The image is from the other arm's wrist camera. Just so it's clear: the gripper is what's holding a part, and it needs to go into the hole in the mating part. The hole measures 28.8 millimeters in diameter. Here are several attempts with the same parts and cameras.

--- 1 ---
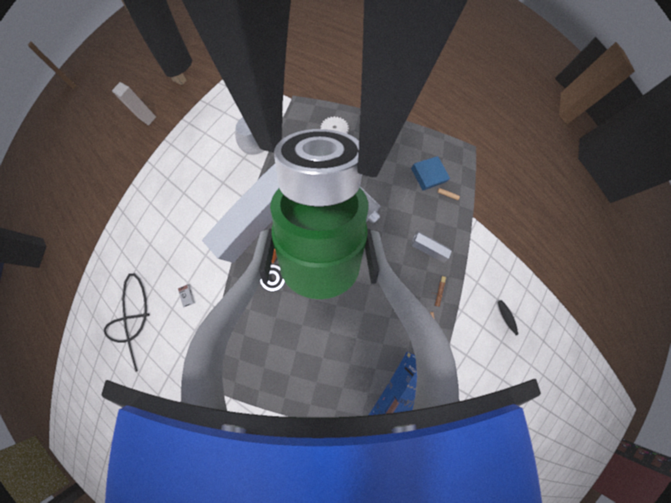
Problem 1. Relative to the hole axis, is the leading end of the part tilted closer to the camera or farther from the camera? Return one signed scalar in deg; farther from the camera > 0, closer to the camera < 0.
0
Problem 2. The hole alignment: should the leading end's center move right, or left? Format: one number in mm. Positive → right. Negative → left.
0
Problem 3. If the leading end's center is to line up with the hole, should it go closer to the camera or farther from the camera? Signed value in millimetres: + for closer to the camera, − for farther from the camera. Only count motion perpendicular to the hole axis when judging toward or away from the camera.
0
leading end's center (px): [319, 177]
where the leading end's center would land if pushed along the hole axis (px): [319, 201]

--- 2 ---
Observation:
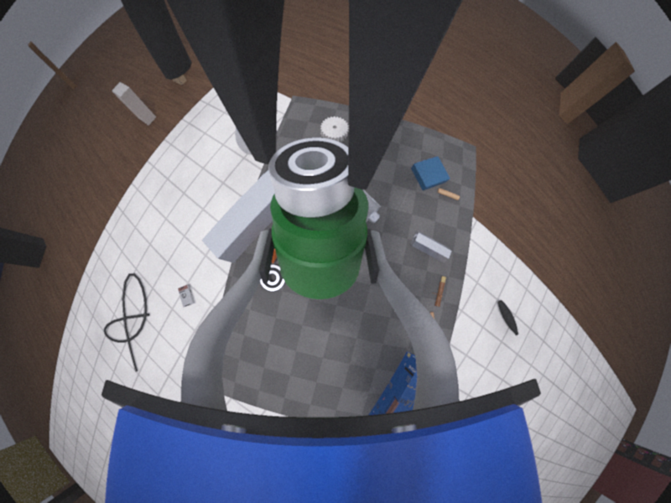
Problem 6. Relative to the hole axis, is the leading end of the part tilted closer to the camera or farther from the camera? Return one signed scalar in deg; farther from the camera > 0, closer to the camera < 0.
4
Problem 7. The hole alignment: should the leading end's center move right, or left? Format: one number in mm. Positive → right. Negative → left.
2
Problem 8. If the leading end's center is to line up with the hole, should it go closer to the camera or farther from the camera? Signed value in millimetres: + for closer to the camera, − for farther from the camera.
1
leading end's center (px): [314, 187]
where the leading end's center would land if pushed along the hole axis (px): [314, 199]

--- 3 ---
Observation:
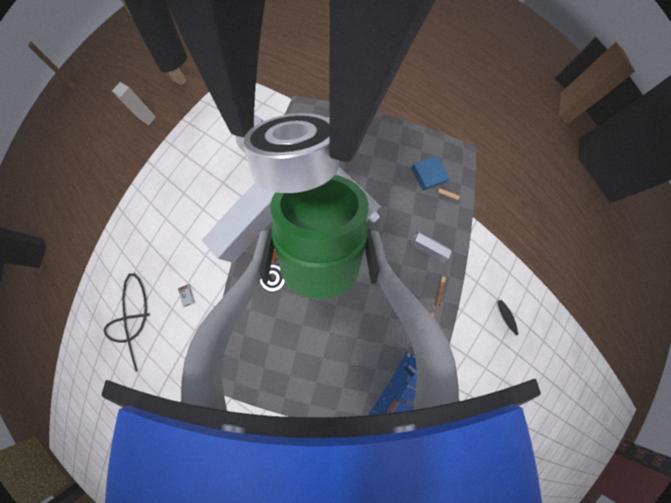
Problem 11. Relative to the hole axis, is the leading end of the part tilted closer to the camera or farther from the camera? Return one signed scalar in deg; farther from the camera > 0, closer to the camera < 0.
1
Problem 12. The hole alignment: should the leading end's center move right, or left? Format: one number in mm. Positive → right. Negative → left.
8
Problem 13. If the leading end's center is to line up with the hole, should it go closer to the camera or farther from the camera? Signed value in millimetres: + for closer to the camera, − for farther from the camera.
-1
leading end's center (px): [294, 164]
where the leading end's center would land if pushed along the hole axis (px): [297, 204]

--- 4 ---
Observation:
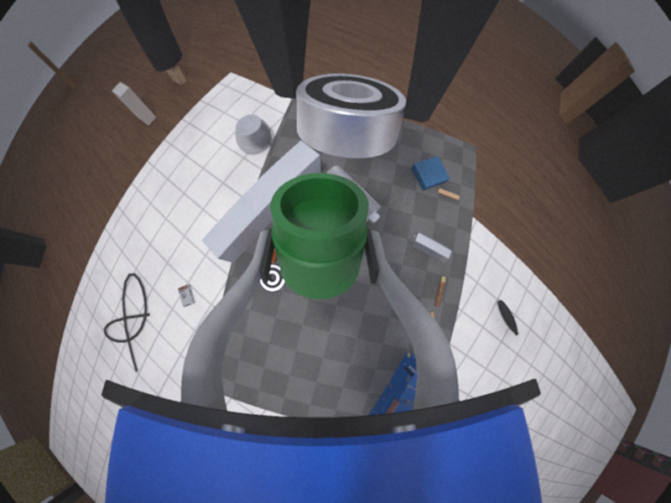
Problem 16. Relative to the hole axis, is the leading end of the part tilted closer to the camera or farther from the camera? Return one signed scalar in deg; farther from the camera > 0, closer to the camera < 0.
5
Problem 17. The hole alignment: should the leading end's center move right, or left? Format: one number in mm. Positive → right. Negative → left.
-8
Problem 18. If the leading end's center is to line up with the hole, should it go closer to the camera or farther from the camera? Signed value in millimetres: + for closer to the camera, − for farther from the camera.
-3
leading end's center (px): [347, 128]
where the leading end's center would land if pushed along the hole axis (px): [341, 208]

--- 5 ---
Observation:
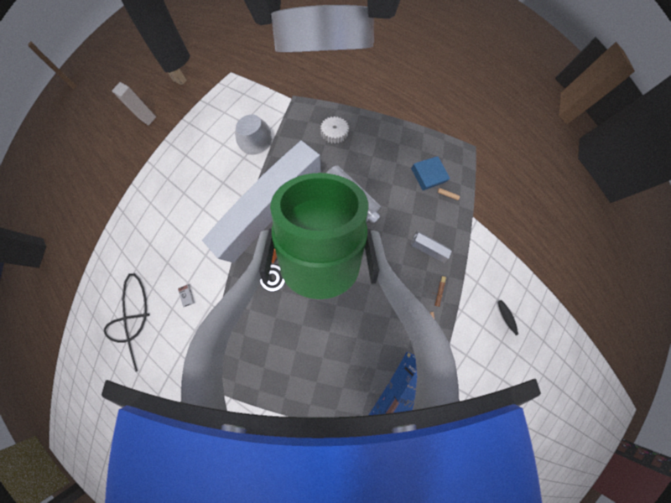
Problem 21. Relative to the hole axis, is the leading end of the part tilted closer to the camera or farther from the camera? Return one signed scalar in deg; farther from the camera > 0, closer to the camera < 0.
-2
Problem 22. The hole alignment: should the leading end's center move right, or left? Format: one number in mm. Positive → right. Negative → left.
-1
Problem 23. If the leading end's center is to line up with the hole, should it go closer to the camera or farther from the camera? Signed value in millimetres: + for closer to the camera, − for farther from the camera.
11
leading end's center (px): [324, 45]
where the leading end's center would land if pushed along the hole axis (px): [321, 182]

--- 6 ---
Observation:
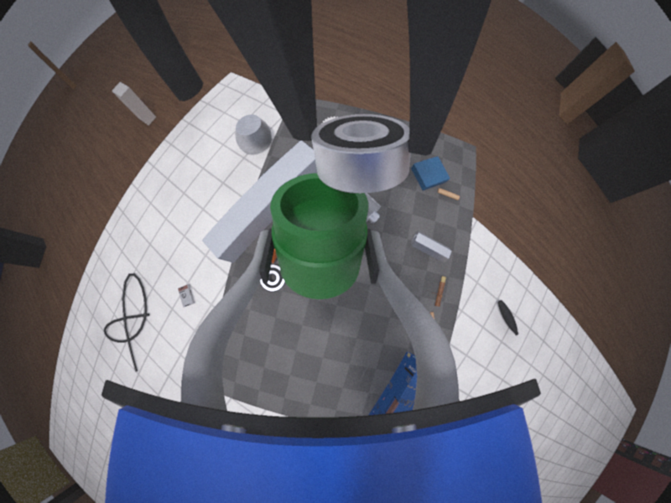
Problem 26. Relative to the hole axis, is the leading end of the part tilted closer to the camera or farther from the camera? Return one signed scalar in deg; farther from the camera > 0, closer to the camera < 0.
-3
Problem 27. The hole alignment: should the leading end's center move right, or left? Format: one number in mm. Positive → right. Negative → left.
-14
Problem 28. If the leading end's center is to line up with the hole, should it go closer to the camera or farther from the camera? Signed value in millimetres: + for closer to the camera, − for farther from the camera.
-4
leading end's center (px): [363, 165]
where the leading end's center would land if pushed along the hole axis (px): [356, 211]

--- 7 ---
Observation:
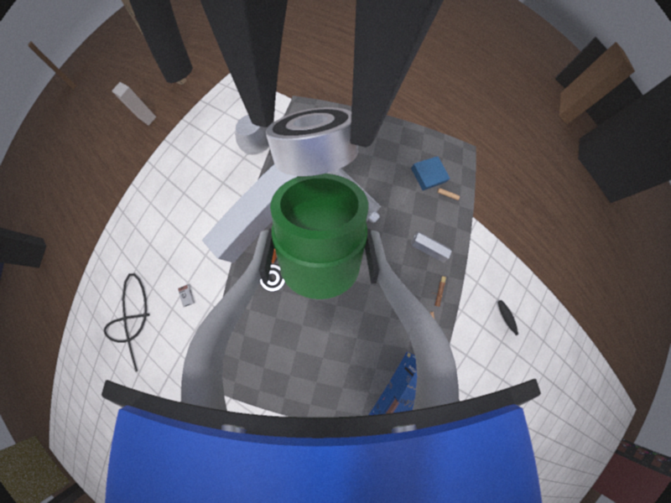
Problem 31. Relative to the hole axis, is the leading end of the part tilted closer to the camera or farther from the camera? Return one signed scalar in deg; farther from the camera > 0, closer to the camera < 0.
-5
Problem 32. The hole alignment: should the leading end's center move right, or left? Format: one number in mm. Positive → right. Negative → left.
1
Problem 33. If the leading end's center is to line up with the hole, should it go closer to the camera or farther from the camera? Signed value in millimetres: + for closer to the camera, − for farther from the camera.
4
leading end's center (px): [316, 153]
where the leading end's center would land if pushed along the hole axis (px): [316, 194]

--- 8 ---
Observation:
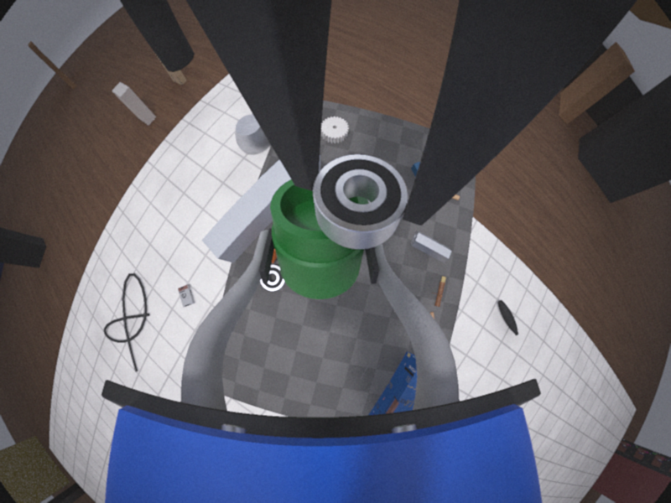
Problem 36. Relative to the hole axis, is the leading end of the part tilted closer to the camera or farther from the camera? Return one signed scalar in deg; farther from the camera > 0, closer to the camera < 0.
16
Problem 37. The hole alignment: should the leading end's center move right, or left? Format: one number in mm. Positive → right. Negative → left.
-13
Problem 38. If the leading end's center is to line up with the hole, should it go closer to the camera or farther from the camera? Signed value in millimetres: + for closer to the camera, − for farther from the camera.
-8
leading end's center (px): [358, 209]
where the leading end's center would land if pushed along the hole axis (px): [356, 219]
